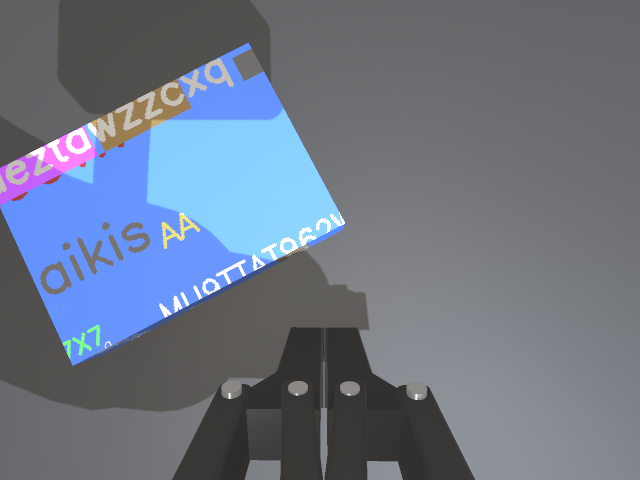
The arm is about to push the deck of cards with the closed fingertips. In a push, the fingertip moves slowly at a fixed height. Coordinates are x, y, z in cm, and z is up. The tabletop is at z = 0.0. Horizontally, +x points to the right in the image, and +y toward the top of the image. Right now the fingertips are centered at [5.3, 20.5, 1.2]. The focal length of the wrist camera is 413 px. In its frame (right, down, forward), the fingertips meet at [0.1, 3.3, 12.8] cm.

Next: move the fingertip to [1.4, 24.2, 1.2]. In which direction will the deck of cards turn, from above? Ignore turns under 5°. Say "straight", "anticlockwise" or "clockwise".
straight
